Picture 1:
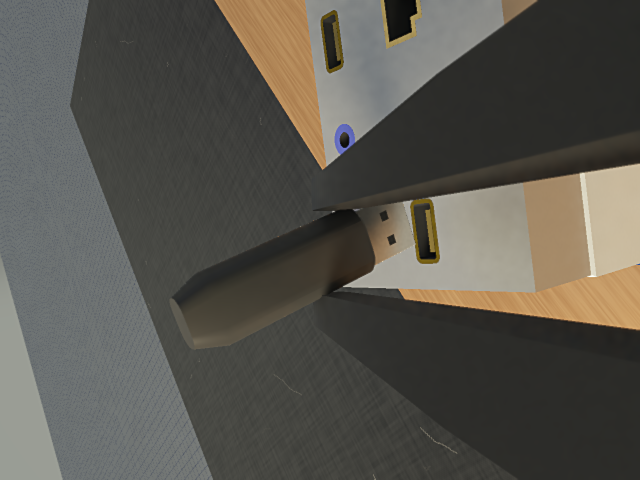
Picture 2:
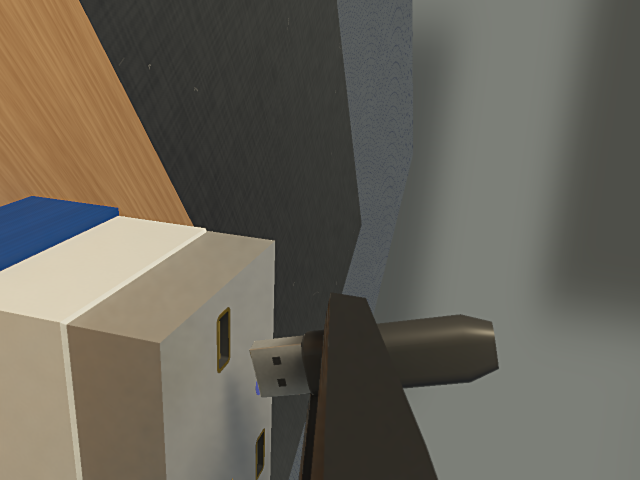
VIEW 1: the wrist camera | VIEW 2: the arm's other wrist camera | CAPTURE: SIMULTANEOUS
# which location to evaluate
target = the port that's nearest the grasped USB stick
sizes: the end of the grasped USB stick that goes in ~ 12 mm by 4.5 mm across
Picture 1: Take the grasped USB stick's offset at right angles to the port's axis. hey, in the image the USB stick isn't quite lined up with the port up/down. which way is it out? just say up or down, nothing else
up

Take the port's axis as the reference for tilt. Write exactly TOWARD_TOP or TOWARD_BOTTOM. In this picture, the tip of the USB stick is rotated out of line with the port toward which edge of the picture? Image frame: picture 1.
TOWARD_TOP

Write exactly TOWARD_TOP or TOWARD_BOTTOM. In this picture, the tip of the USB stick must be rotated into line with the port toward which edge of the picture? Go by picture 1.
TOWARD_BOTTOM

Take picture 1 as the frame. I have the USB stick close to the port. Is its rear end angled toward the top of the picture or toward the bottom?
Bottom

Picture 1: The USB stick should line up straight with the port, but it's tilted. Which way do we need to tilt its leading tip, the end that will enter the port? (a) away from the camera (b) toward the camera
a

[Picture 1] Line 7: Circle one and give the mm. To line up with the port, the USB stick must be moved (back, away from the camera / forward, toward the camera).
Back, away from the camera, 3 mm
